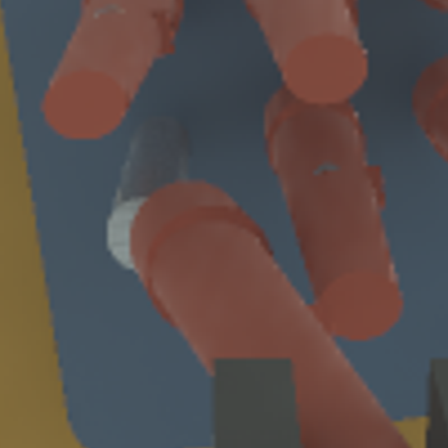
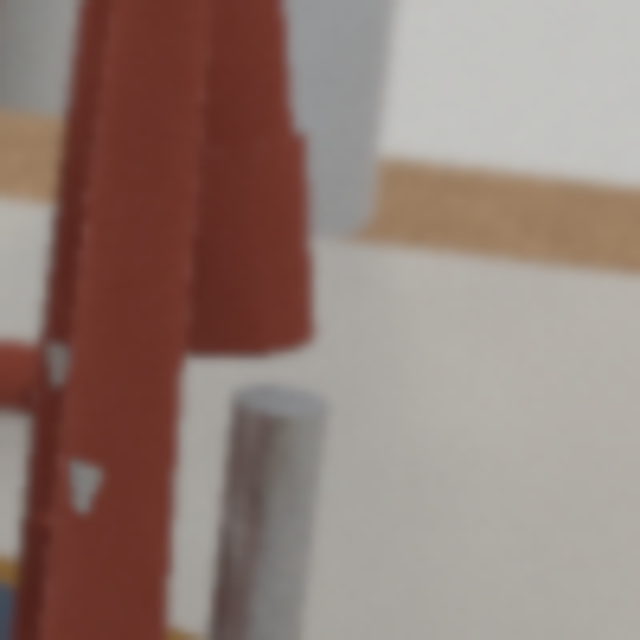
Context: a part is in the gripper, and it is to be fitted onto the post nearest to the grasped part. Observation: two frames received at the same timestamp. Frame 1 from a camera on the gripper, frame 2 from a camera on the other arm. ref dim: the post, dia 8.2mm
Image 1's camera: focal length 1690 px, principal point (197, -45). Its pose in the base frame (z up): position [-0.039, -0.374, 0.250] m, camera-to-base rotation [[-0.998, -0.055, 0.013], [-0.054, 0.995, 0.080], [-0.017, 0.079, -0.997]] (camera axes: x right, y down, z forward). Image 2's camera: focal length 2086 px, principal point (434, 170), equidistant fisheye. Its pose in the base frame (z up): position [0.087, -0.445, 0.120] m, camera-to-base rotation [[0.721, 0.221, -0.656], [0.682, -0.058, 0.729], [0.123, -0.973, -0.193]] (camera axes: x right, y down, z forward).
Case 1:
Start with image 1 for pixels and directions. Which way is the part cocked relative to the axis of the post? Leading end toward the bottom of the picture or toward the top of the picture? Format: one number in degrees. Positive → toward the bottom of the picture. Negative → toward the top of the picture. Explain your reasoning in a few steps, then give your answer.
Leading end at (188, 239)
50 mm back along its center line: (266, 350)
If it were straight, that would be at (174, 395)
The difference has a component of 43.0 px toward the top of the picture
At about 12.35 px/mm, that's 43.0 / 12.35 = 3.5 mm
Its tail end leans asin(3.5 / 50) = 4° that way, so its leading end points toward the bottom of the picture
Answer: +4

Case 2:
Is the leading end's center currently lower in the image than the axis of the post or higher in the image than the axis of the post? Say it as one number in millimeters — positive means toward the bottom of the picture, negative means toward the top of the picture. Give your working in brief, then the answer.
Leading end at (188, 239), post at (143, 234)
Gap along the axis ≈ 3.8 mm
Pushed straight on, it lands at (189, 231)
Its miss has a component of 3.4 px toward the top of the picture
Scale that way ≈ 8.88 px/mm
Offset = 3.4 / 8.88 = 0.4 mm
Answer: -0.4

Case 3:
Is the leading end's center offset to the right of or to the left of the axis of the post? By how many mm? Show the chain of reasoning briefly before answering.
Leading end at (188, 239), post at (143, 234)
Gap along the axis ≈ 3.8 mm
Pushed straight on, it lands at (189, 231)
Its miss has a component of 45.6 px to the right
Scale that way ≈ 9.02 px/mm
Offset = 45.6 / 9.02 = 5.1 mm
Answer: 5.1 mm right

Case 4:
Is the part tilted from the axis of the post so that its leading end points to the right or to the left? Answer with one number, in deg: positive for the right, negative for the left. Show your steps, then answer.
Leading end at (188, 239)
50 mm back along its center line: (266, 350)
If it were straight, that would be at (174, 395)
The difference has a component of 91.9 px to the right
At about 12.64 px/mm, that's 91.9 / 12.64 = 7.3 mm
Its tail end leans asin(7.3 / 50) = 8° that way, so its leading end points to the left
Answer: -8
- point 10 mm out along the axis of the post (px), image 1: (138, 257)
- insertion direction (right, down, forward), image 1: [0.02, -0.08, 1.00]
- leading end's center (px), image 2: (239, 342)
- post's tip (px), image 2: (280, 400)
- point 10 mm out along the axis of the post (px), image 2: (293, 286)
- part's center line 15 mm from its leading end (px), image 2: (230, 167)
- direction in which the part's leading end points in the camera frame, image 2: [0.03, 0.99, 0.15]
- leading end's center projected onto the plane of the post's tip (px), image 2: (235, 384)
